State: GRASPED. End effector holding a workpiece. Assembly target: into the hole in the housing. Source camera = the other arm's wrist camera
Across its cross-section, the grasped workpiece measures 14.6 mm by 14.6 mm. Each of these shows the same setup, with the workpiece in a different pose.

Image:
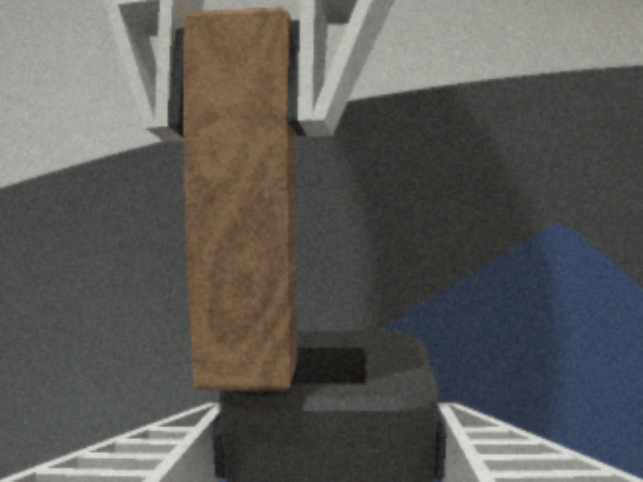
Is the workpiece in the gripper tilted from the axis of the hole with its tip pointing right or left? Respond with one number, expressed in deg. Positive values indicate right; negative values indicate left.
-1
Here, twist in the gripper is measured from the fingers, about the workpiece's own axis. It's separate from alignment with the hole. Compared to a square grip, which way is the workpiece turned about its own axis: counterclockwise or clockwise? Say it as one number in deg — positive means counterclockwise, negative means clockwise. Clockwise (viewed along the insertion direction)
6
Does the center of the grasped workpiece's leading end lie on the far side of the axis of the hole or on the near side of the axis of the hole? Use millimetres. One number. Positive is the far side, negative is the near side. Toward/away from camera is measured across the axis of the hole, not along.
-11
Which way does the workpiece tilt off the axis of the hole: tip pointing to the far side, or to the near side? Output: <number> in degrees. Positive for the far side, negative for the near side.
-3
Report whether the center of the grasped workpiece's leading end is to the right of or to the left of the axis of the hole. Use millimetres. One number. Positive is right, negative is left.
-10
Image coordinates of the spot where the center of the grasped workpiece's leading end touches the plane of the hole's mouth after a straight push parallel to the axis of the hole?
(248, 390)

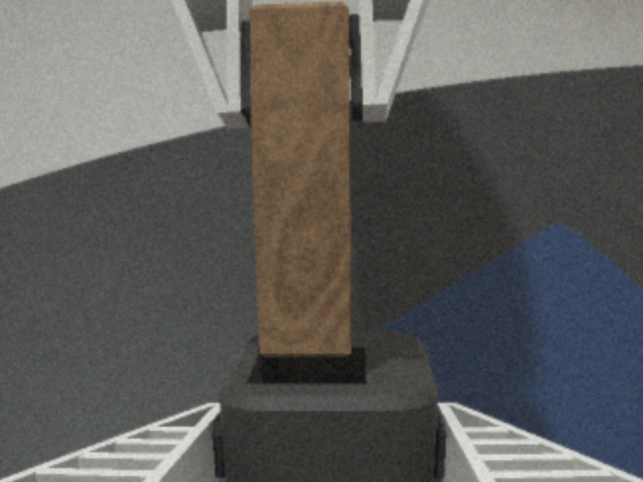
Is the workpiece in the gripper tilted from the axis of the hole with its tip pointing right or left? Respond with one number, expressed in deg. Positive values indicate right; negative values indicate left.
0
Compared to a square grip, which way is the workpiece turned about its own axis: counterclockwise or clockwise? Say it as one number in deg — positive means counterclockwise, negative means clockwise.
0
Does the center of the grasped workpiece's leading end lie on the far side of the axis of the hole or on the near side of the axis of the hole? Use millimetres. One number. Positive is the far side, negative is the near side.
-2
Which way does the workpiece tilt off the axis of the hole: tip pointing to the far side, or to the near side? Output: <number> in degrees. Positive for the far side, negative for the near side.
0
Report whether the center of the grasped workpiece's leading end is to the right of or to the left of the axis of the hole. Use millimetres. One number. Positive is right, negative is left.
0
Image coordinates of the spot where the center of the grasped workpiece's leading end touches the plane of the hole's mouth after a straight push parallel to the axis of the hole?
(308, 368)

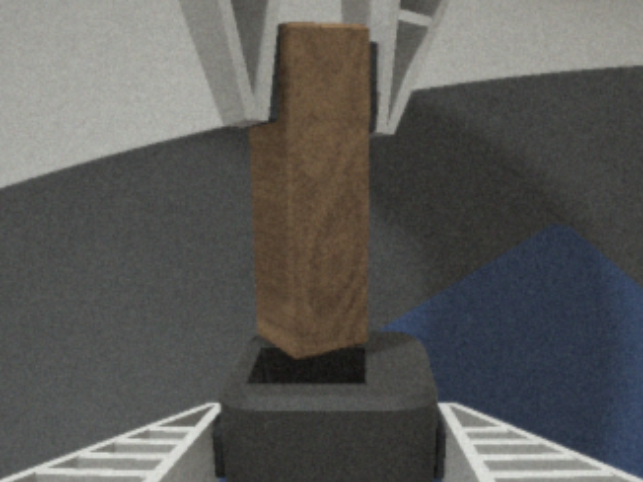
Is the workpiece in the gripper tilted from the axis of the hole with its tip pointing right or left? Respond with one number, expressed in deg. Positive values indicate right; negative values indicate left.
0
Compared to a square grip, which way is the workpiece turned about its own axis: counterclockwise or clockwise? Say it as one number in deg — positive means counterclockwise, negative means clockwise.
0
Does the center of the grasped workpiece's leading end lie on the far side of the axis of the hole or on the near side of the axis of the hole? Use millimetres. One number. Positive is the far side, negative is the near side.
6
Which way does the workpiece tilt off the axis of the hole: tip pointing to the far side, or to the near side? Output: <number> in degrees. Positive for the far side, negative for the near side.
5
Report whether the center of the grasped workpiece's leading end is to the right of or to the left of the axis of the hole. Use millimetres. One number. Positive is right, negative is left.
0
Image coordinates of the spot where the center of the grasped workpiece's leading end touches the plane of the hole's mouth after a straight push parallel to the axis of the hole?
(311, 353)

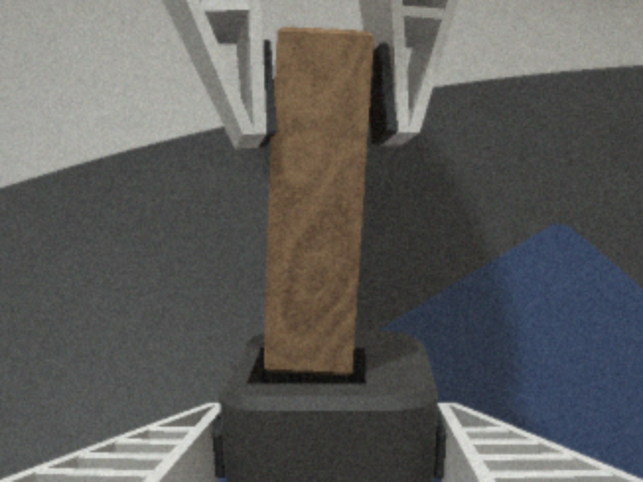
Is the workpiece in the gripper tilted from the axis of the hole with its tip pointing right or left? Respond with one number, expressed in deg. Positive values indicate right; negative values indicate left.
-4
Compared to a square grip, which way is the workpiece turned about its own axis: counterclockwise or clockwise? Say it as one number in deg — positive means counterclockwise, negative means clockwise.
-16
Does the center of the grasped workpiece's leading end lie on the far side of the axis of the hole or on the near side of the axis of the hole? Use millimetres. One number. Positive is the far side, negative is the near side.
0
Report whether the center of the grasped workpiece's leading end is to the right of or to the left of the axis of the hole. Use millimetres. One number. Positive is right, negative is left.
0
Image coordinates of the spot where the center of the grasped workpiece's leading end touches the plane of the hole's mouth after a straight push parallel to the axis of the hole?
(309, 364)

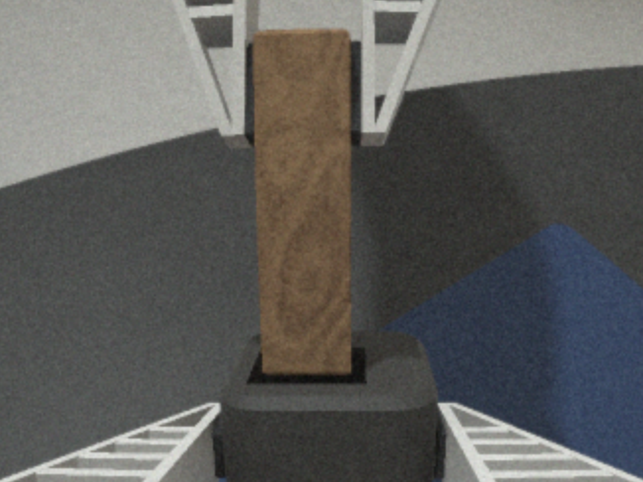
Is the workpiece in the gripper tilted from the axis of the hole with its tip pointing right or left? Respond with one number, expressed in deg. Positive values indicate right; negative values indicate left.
0
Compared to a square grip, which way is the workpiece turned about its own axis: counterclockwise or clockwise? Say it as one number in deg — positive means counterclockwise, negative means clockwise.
0
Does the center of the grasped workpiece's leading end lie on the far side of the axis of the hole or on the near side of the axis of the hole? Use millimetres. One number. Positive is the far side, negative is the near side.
0
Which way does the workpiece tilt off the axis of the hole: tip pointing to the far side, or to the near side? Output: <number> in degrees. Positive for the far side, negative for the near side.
0
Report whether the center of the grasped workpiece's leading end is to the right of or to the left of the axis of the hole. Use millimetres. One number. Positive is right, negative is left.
0
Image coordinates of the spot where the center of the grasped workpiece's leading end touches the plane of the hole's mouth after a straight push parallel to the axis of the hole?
(309, 364)

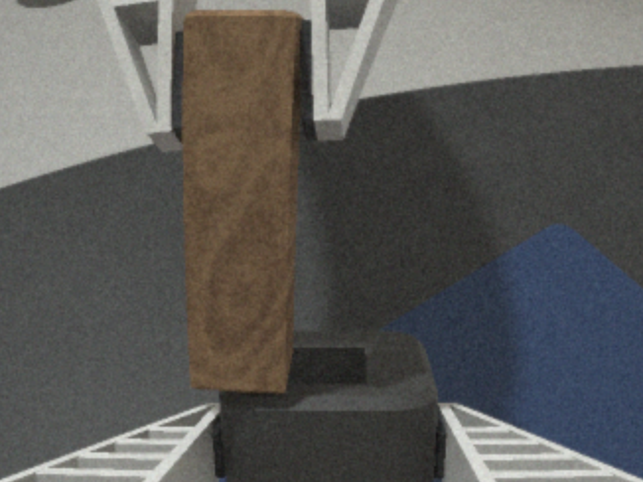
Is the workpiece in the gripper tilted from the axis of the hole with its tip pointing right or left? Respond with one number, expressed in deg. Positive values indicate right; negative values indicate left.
-3
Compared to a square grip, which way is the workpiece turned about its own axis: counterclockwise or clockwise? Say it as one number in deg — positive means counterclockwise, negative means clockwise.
-1
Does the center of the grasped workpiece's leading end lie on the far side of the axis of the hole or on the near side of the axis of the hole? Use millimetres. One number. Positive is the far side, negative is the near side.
-9
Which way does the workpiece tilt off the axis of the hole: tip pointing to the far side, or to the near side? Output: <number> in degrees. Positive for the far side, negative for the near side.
8
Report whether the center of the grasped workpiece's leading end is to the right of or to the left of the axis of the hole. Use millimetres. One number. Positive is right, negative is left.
-11
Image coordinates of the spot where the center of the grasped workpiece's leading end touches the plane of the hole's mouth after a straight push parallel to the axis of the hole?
(244, 385)

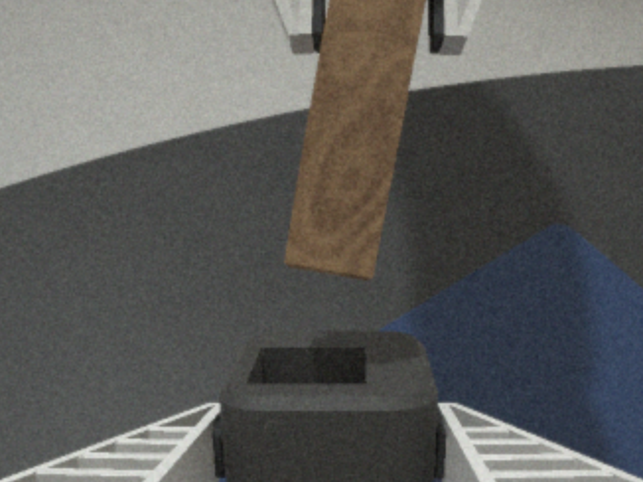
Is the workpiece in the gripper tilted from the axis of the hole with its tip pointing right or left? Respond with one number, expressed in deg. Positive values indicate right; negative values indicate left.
-10
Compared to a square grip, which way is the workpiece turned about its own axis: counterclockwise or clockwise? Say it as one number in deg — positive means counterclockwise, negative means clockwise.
0
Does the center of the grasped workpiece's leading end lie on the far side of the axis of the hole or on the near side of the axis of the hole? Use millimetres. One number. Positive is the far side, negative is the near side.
3
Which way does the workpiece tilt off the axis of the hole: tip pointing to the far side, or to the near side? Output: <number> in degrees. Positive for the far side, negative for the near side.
1
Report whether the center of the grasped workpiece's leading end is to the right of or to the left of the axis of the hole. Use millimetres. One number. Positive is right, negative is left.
4
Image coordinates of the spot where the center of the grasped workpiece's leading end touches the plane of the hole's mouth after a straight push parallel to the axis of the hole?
(330, 358)

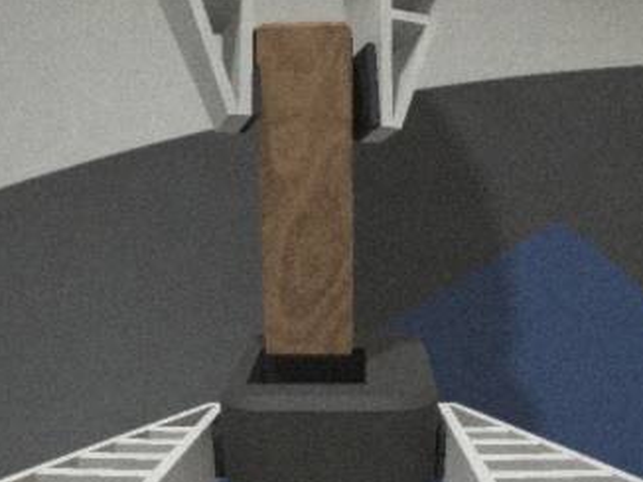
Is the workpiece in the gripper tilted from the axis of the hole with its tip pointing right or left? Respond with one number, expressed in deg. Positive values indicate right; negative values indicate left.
0
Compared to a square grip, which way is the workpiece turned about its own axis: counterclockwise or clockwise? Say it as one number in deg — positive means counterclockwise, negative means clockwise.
-25
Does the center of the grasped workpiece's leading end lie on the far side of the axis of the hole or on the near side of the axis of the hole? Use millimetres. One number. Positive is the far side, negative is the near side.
5
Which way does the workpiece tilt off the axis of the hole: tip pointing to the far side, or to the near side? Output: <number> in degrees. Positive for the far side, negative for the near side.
1
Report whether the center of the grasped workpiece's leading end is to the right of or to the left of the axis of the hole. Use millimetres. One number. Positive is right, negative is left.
1
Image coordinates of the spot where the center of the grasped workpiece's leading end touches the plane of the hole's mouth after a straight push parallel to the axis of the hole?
(312, 355)
